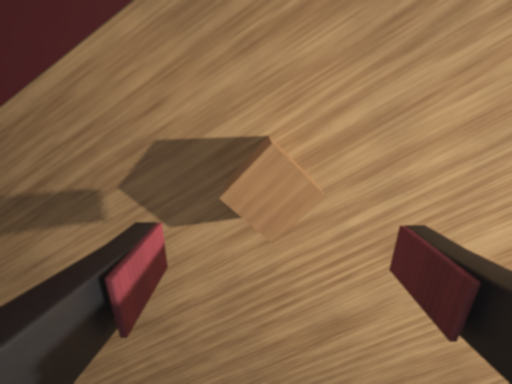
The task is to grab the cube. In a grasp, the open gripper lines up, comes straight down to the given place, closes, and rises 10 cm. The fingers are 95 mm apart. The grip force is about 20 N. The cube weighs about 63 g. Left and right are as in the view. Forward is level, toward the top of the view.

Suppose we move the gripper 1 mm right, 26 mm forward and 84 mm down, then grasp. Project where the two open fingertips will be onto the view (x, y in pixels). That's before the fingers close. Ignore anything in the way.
[206, 151] and [336, 153]

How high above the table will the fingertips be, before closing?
15 mm

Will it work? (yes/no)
no
